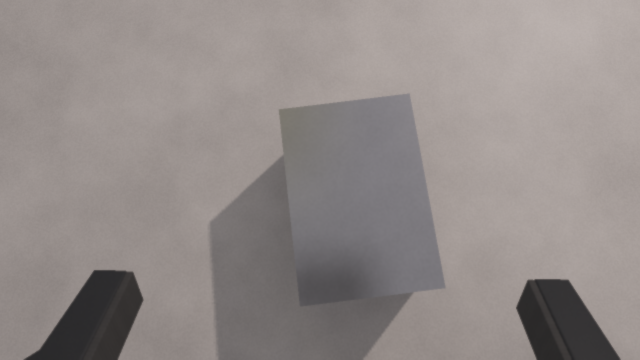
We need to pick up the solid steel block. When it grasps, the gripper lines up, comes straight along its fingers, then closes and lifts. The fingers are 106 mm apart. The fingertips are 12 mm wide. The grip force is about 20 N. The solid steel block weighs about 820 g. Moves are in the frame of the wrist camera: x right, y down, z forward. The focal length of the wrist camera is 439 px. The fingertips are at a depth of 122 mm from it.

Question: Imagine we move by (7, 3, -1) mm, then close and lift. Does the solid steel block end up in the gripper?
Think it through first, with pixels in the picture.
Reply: Open fingertips: (163, 296) and (549, 305)
Their height above the table: 46 mm
Way in: clear.
Between the pads: nothing. They close 1 mm short of it.
Answer: No.

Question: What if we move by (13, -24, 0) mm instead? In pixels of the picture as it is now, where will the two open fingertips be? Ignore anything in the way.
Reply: (185, 198) and (568, 204)

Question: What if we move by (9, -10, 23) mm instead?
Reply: (196, 238) and (517, 244)

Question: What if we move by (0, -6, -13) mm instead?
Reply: (118, 273) and (544, 281)

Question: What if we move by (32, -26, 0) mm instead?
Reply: (253, 192) and (637, 199)

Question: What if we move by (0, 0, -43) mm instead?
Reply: (42, 341) and (632, 356)
